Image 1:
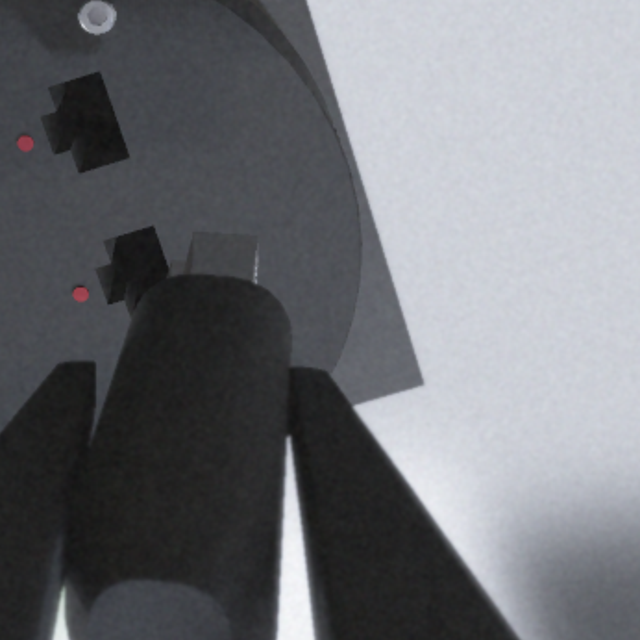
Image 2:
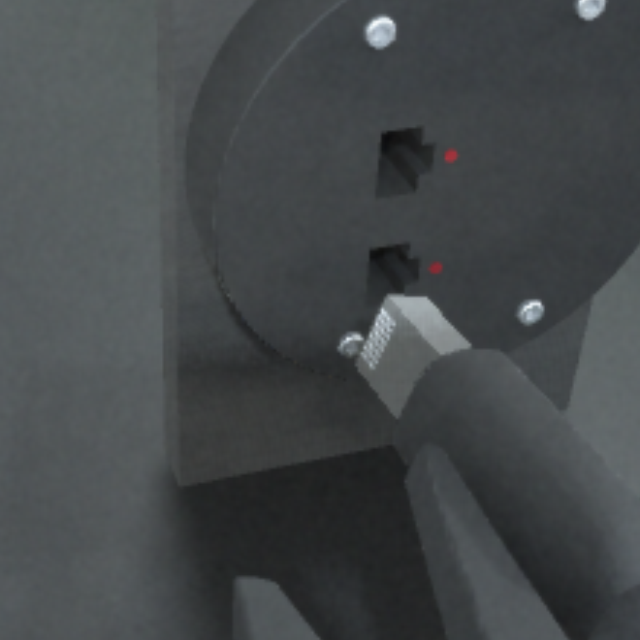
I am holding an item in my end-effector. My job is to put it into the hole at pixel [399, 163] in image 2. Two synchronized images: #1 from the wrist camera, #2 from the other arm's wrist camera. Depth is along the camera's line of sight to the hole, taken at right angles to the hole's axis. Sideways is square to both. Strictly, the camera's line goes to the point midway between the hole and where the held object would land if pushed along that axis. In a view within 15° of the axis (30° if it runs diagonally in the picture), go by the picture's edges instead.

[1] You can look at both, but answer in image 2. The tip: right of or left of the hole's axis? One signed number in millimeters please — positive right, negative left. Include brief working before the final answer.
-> Tip at [389, 330], hole at [399, 163]
Gap along the axis ≈ 28.0 mm
Pushed straight in, it lands at [315, 219]
Its miss has a component of 101.2 px left
Scale that way ≈ 6.59 px/mm
Offset = 101.2 / 6.59 = 15.4 mm
Answer: -15.4
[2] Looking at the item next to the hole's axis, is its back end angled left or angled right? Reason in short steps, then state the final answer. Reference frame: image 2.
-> Tip at [389, 330]
30 mm back along its center line: [520, 485]
If it were straight, that would be at [497, 490]
The difference has a component of 20.7 px right
At about 8.78 px/mm, that's 20.7 / 8.78 = 2.4 mm
Its back end leans asin(2.4 / 30) = 5° that way, so its tip points left
Answer: Right
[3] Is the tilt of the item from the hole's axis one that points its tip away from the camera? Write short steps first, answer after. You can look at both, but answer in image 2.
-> If it were straight, the item would be seen about 46° from end-on
It's seen about 49° from end-on
Its back end leans 49 - 46 = 3° away from the camera, so its tip points toward the camera
Answer: No
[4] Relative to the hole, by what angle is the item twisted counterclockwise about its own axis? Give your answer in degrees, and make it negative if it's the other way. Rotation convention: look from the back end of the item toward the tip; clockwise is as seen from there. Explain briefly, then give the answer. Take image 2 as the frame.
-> Across its tip, its midline runs from [373, 364] to [406, 295]
Matched to the hole, that would run from [385, 363] to [393, 296]
So it's rolled about 20° clockwise
Answer: -20
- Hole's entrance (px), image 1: [142, 274]
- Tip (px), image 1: [224, 284]
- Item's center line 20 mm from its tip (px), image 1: [205, 391]
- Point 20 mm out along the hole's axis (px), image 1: [132, 350]
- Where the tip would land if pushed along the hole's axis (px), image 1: [221, 189]
